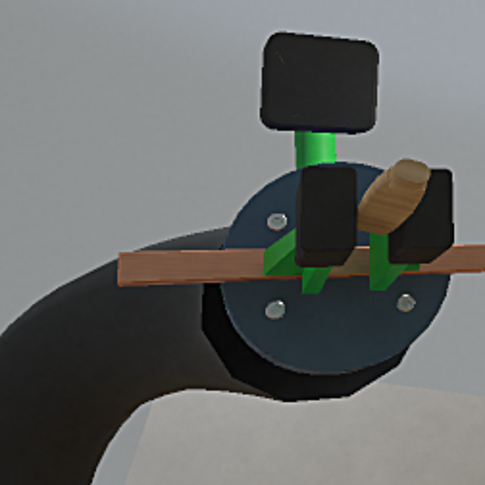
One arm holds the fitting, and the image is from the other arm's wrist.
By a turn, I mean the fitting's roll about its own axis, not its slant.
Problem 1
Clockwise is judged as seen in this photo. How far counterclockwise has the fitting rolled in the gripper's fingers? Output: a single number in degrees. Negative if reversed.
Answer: -15.1
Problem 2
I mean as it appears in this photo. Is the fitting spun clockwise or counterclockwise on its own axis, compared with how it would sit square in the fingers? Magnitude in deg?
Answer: 15.1° clockwise
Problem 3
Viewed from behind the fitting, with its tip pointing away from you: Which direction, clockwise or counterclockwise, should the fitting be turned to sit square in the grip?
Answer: Clockwise
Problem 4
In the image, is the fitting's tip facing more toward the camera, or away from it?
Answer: Toward
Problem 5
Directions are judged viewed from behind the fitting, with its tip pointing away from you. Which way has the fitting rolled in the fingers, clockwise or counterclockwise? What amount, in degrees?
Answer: 15.1° counterclockwise
